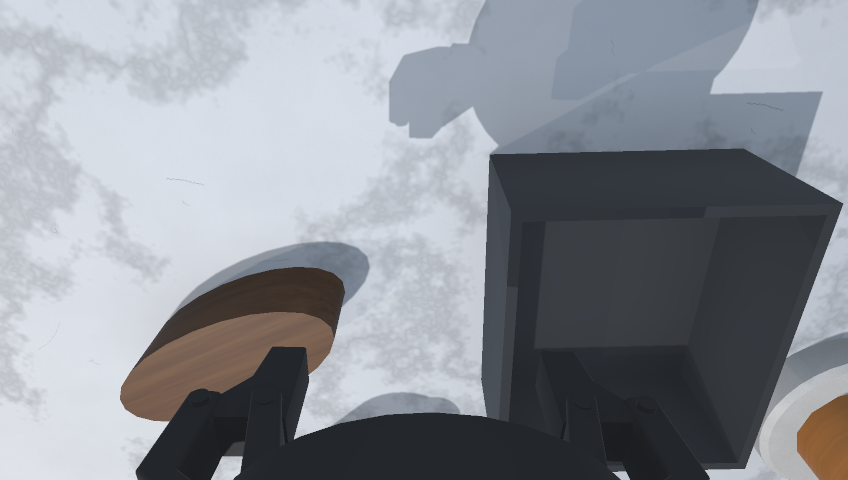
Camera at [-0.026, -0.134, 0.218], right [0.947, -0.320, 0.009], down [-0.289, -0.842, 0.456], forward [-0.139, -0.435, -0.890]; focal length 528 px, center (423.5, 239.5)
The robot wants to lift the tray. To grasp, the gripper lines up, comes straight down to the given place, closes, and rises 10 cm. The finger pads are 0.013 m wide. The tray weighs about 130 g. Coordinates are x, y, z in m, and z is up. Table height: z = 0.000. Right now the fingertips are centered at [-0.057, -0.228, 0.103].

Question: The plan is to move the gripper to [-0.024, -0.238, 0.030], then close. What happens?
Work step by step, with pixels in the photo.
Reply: Open fingertips: [427, 241] and [586, 245]
Their height above the table: 0.030 m
Way in: clear.
The fingers overlap it by 0.029 m from their tips.
Width at the pads: 0.005 m
Once gripped, the pads press on it about 5° from head-on.
Weight: about 130 g
Center of mass: [613, 303], 0.063 m horizontally from the middle of where it's gripped
The pads can hold that.
Answer: It's held firmly, and lifts cleanly.
